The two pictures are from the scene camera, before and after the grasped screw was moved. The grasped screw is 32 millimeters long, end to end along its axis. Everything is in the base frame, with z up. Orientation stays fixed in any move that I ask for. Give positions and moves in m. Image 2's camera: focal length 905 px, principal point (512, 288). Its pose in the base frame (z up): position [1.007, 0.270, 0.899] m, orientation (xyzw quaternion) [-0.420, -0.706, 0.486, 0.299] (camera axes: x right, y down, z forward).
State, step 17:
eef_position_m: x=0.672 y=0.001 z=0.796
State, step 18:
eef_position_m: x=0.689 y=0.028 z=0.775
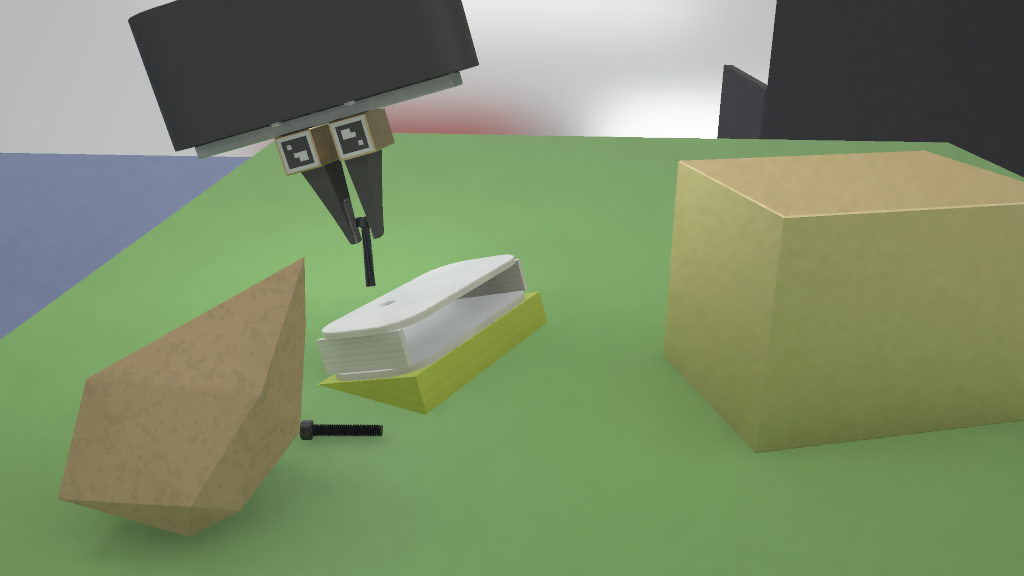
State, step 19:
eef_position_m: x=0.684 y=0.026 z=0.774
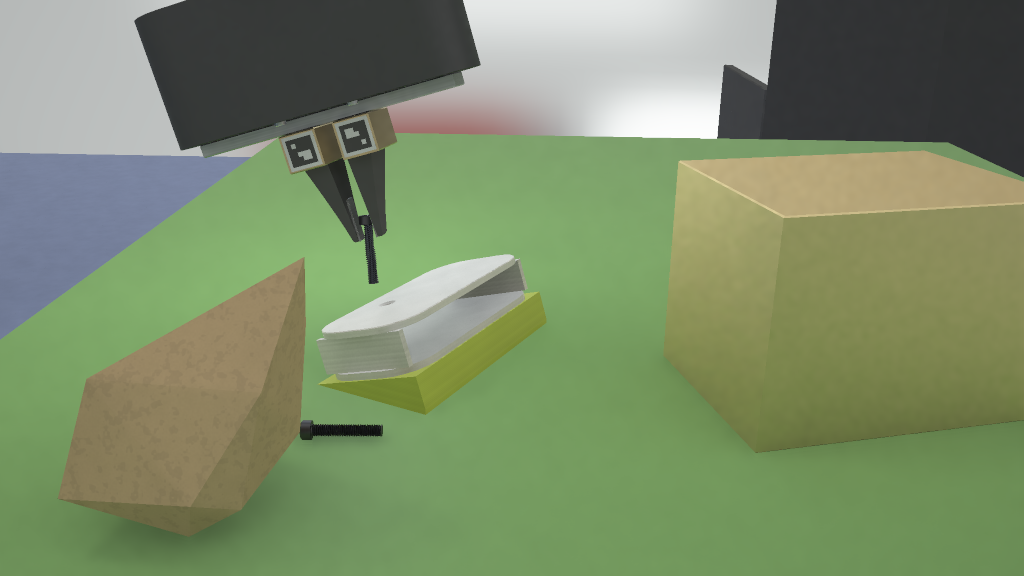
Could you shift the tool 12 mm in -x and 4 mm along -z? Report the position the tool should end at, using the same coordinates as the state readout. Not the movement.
x=0.672 y=0.026 z=0.770
